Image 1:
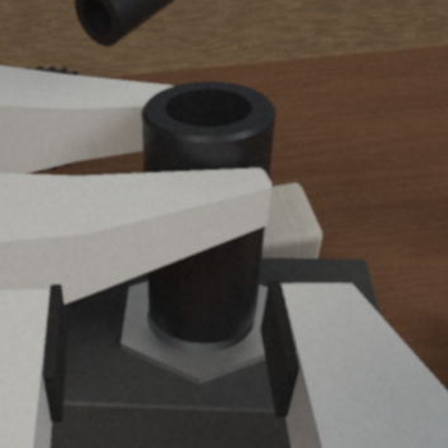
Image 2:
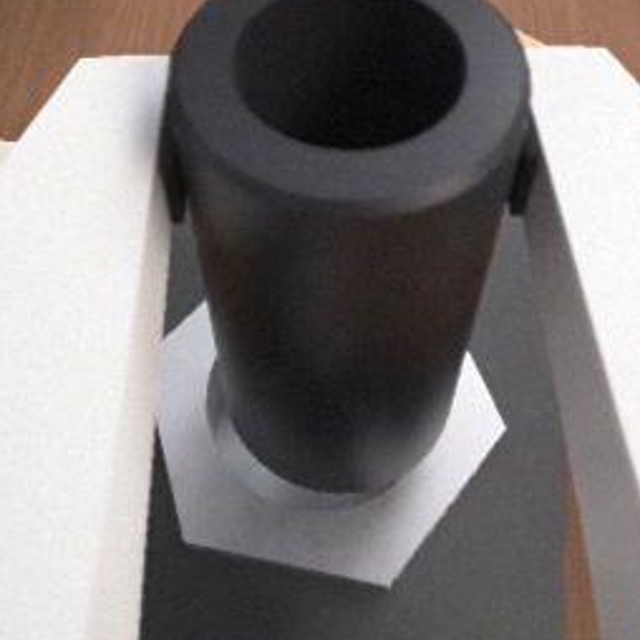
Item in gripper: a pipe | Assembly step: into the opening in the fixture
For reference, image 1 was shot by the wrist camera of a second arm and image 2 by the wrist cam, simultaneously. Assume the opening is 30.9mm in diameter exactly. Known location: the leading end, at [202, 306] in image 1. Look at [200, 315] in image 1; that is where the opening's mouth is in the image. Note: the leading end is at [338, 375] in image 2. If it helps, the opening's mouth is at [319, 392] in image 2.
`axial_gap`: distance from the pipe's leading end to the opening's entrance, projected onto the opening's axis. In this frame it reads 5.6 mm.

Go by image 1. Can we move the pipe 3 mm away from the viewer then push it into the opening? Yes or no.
Yes. It's already straight, so go ahead.
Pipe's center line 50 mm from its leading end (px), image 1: [207, 141]
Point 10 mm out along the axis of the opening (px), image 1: [201, 288]
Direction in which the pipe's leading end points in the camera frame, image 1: [0.04, 0.74, 0.67]
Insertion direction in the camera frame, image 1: [0.04, 0.74, 0.67]
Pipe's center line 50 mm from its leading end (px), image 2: [346, 126]
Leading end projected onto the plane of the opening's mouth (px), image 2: [337, 393]
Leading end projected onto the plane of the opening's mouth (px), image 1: [201, 321]
